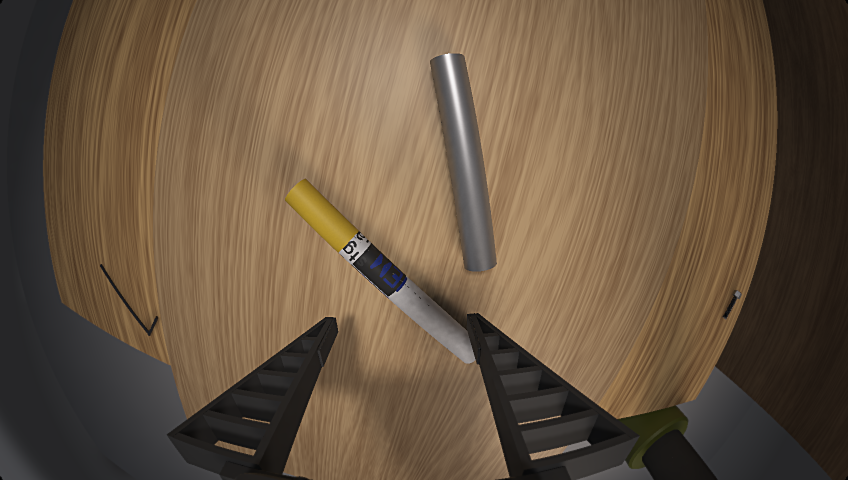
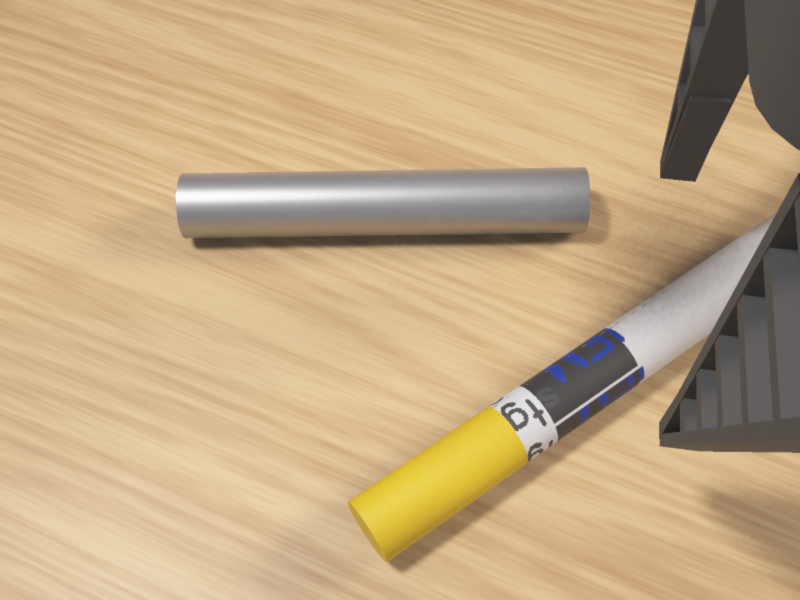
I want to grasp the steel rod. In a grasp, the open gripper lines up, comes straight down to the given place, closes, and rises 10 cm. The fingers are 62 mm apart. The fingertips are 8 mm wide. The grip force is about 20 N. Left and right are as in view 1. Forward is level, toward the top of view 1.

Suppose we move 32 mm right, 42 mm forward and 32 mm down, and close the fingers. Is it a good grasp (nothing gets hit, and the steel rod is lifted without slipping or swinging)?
Yes.
